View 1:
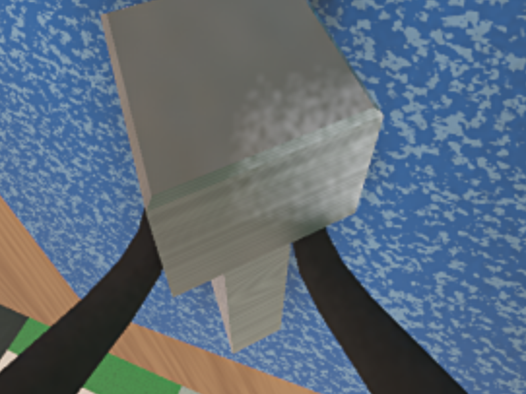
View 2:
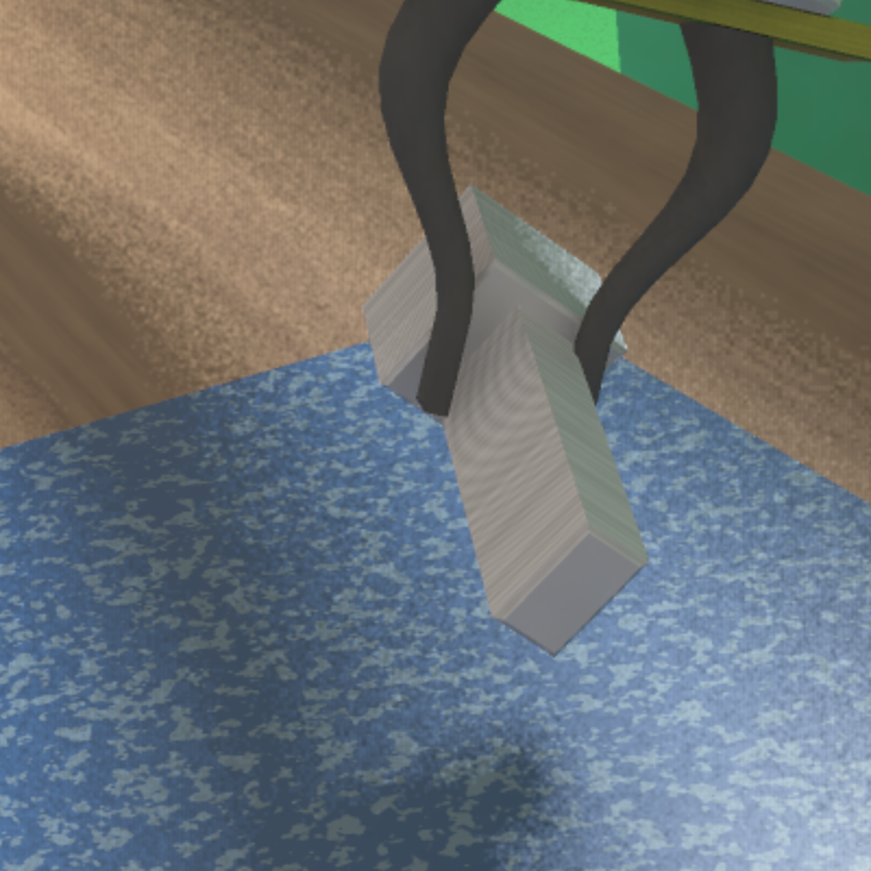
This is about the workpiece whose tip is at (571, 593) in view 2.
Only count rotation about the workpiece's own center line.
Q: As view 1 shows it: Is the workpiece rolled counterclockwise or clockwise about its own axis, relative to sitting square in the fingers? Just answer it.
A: counterclockwise
